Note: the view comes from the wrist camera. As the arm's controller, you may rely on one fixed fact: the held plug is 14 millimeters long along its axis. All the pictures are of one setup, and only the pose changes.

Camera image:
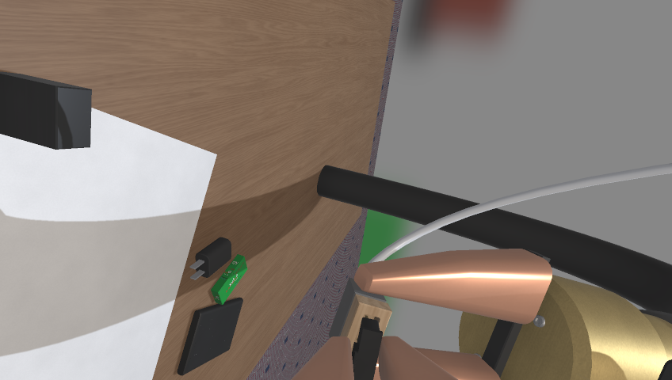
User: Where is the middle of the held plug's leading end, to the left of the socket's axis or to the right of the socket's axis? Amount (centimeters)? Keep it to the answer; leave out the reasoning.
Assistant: 0.01 cm left
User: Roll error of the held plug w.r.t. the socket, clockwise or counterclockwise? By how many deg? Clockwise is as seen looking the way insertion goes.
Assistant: 7° counterclockwise
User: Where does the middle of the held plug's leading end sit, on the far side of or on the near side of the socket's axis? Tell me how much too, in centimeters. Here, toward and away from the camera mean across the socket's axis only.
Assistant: 0.02 cm to the near side
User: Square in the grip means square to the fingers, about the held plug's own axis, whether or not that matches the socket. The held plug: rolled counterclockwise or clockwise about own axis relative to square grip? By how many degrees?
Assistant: 12° clockwise
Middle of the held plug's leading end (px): (364, 345)
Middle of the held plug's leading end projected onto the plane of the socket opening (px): (363, 339)

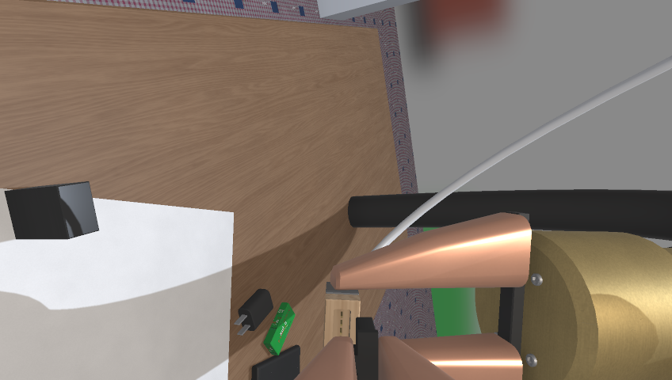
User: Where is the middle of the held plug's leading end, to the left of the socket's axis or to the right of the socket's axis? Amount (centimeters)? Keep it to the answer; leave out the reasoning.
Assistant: 0.75 cm right
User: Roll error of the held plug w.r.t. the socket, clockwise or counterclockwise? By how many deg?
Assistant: 3° counterclockwise
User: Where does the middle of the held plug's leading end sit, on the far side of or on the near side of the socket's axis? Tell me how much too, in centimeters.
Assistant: 0.09 cm to the far side
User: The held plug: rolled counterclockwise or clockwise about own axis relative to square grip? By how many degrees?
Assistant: 0°
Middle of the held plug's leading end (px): (364, 343)
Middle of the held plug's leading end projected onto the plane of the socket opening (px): (362, 335)

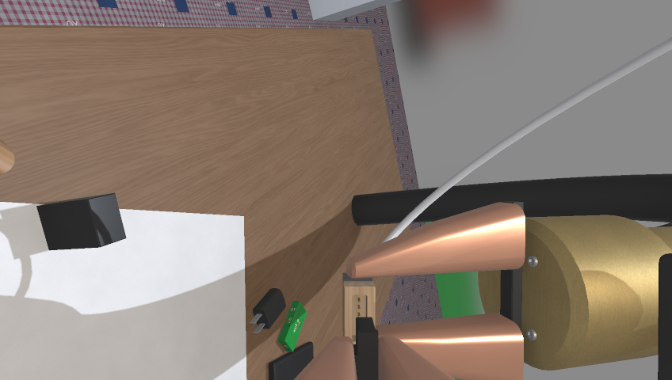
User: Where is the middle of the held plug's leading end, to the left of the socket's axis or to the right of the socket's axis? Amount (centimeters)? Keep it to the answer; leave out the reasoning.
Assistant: 0.00 cm
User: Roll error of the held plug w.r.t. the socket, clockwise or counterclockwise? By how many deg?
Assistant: 0°
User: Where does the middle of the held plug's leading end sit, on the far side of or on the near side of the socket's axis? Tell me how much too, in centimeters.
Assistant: 0.00 cm
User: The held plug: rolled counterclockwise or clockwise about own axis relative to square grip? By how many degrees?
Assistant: 0°
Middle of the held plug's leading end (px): (364, 343)
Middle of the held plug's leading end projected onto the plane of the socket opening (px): (359, 318)

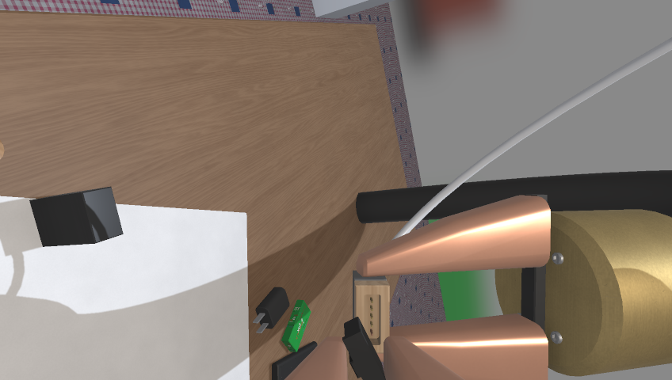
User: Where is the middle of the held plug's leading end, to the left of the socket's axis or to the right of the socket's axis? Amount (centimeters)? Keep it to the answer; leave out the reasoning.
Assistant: 0.49 cm left
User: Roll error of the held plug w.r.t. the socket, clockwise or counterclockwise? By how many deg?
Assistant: 26° counterclockwise
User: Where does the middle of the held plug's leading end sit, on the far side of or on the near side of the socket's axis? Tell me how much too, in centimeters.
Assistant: 0.30 cm to the far side
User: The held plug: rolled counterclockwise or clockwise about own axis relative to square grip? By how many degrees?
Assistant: 26° counterclockwise
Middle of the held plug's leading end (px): (362, 343)
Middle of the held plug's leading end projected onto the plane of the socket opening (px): (360, 330)

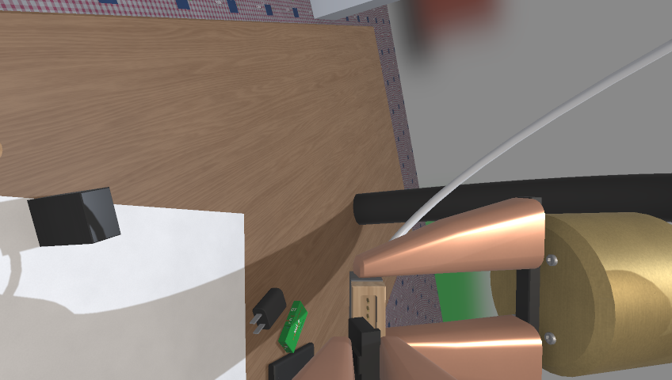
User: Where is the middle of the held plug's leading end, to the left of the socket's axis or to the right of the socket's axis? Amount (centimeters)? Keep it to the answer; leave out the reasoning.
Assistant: 0.59 cm left
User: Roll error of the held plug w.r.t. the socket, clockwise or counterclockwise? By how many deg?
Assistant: 0°
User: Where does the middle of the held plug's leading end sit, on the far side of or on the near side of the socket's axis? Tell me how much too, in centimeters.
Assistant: 0.22 cm to the far side
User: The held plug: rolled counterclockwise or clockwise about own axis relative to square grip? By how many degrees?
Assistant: 0°
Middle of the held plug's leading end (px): (355, 343)
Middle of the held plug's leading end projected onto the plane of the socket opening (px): (353, 329)

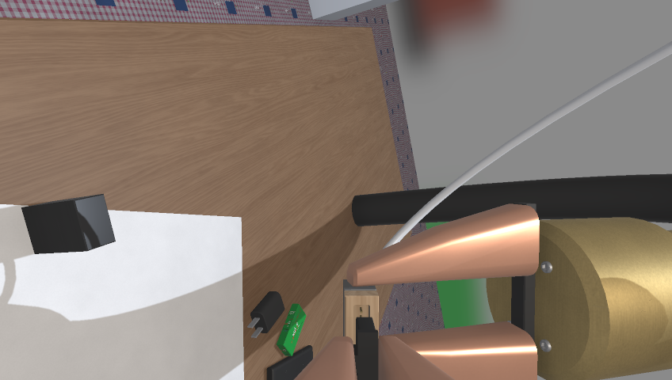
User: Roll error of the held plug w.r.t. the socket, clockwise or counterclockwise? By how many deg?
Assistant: 0°
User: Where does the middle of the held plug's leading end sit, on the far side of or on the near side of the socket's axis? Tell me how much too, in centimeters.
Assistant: 0.00 cm
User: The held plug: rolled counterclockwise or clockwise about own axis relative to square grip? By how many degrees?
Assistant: 0°
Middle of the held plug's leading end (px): (364, 343)
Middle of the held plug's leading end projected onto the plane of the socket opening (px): (361, 330)

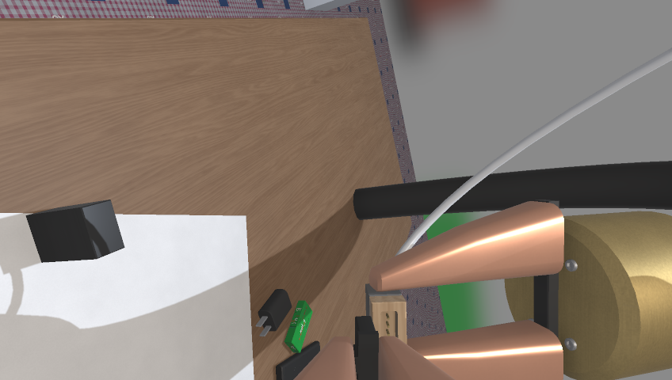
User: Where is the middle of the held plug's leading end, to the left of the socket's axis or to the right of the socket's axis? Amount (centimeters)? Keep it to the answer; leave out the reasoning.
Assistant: 0.92 cm left
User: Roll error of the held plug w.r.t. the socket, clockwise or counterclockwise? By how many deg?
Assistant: 1° clockwise
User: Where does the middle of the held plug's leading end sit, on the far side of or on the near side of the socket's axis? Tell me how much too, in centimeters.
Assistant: 0.46 cm to the near side
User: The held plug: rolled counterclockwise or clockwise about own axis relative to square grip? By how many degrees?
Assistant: 0°
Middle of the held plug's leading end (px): (363, 341)
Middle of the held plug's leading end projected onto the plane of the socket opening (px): (361, 331)

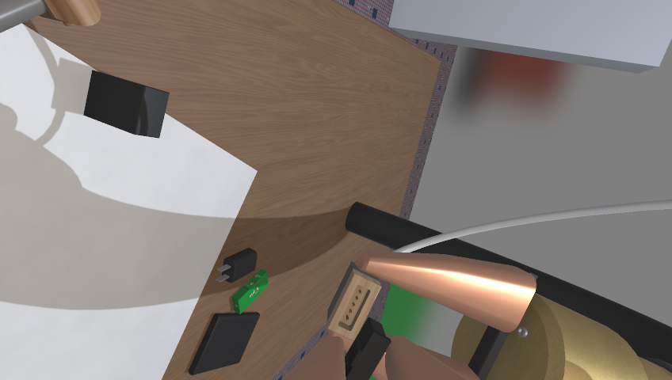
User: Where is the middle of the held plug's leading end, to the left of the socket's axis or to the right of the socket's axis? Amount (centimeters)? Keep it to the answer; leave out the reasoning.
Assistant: 0.07 cm right
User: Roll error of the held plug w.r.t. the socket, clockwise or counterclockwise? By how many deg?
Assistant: 4° clockwise
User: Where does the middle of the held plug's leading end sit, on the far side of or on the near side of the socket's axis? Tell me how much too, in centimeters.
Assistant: 0.32 cm to the far side
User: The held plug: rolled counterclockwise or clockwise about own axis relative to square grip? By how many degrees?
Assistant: 30° clockwise
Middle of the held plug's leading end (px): (361, 343)
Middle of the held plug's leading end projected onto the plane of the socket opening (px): (357, 315)
